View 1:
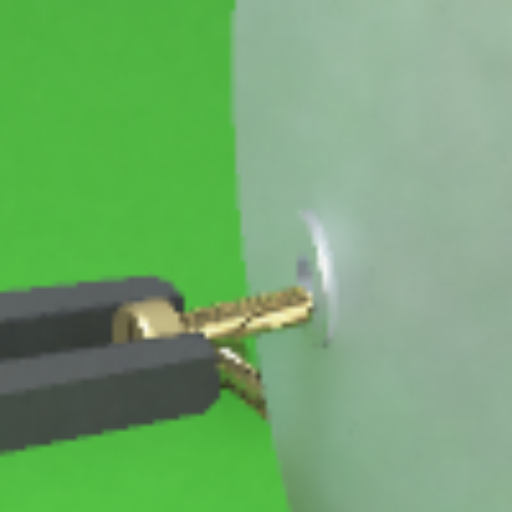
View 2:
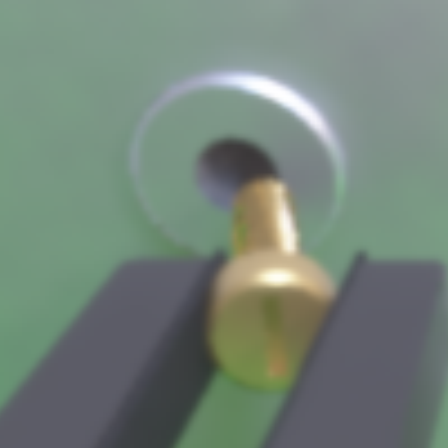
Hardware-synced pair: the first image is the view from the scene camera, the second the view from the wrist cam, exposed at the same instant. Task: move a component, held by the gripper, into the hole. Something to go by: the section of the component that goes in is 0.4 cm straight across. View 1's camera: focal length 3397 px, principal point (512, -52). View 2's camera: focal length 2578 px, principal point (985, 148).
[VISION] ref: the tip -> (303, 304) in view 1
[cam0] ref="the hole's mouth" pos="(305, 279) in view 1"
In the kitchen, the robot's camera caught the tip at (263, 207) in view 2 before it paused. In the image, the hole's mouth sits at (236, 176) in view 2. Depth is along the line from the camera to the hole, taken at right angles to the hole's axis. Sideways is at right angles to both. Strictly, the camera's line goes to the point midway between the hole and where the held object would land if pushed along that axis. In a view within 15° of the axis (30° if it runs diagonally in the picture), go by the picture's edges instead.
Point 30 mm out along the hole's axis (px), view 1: (12, 320)
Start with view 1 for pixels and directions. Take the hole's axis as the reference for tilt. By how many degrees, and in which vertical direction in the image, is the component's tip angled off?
4° up
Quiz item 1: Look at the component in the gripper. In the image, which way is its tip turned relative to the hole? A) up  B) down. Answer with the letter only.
A
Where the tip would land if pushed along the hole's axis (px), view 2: (266, 203)
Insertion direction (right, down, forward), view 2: [0.01, -0.42, 0.91]
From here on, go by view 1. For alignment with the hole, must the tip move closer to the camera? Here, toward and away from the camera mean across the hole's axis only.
No
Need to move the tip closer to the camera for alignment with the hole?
No
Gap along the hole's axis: 0.07 cm
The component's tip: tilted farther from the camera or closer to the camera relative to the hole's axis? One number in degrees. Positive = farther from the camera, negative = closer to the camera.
+17
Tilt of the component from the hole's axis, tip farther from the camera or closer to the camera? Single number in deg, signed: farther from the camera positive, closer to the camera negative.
+17
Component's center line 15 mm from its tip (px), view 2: (271, 298)
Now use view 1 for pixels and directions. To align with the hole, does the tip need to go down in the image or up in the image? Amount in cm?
0.25 cm up
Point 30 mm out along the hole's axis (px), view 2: (87, 413)
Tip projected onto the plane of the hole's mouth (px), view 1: (310, 303)
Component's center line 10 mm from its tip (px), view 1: (220, 323)
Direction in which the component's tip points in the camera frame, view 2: [-0.28, -0.34, 0.90]
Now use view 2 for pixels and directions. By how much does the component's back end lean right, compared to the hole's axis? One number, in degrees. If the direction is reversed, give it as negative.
+12
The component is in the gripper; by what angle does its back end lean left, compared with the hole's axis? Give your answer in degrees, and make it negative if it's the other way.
-12
